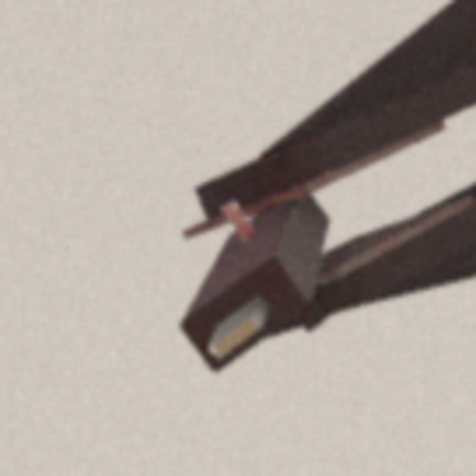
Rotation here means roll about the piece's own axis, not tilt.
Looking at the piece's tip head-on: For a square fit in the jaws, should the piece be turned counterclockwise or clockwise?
clockwise
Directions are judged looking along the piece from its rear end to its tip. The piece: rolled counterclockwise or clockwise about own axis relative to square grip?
clockwise
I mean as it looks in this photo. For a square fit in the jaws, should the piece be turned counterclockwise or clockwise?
clockwise
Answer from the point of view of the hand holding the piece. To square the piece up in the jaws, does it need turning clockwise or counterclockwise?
counterclockwise
